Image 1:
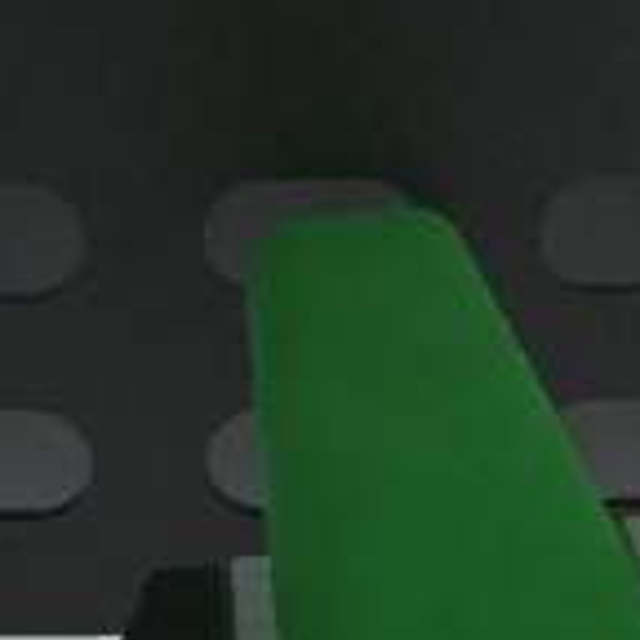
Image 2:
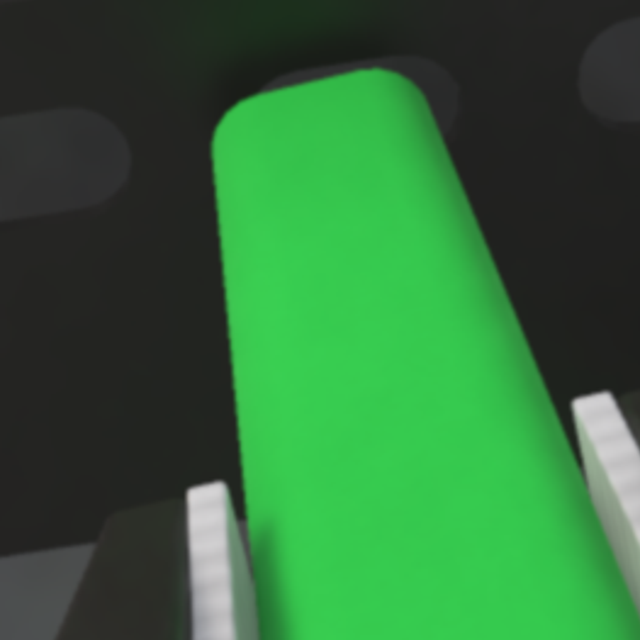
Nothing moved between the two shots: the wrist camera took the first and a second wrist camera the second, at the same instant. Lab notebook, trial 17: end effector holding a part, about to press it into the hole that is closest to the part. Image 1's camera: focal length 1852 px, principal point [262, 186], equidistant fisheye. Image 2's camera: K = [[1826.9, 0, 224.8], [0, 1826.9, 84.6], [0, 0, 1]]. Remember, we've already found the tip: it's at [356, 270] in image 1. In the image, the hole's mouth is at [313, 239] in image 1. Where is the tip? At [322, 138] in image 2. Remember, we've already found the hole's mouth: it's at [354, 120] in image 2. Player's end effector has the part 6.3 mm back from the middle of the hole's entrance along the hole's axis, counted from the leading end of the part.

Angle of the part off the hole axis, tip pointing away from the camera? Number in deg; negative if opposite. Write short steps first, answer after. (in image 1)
If it were straight, the part would be seen about 16° from end-on
It's seen about 16° from end-on
Its back end leans 16 - 16 = 0°
Answer: 0

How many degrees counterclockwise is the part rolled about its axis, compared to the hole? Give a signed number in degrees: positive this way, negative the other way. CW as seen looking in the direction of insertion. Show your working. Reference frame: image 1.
Across its tip, its midline runs from [246, 281] to [465, 260]
Matched to the hole, that would run from [245, 272] to [465, 268]
So it's rolled about 5° counterclockwise
Answer: 5

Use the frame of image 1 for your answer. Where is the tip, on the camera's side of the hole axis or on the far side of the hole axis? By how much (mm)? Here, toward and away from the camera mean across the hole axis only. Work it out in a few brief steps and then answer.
Image 1: tip at [356, 270], hole at [313, 239]
Image 2: tip at [322, 138], hole at [354, 120]
Let g be the gap along the axis, d the offset away from image 1's camera, and s the offset to the right in image 1
s ≈ 3.0 mm
In image 1 it looks 3.6 mm out along the axis: 0.26 g + 0.96 d - 0.03 s = 3.6
In image 2 it looks 0.7 mm out along the axis: 0.38 g - 0.92 d + 0.1 s = 0.7
Solving: g = 6.3 mm, d = 2.1 mm
Answer: far side, 2.1 mm

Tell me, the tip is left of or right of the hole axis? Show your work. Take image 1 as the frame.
Tip at [356, 270], hole at [313, 239]
Gap along the axis ≈ 6.3 mm
Pushed straight in, it lands at [350, 252]
Its miss has a component of 32.8 px right
Scale that way ≈ 10.87 px/mm
Offset = 32.8 / 10.87 = 3.0 mm
Answer: right

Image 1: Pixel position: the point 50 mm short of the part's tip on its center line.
[420, 483]

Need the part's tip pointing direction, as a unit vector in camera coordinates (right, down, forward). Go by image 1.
[-0.03, -0.23, 0.97]

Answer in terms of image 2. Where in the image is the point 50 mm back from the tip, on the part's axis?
[394, 428]

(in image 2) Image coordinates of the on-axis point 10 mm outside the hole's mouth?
[366, 161]

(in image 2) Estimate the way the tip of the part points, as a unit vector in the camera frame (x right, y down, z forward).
[-0.04, -0.34, 0.94]

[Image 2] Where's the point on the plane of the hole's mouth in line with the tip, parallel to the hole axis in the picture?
[315, 113]
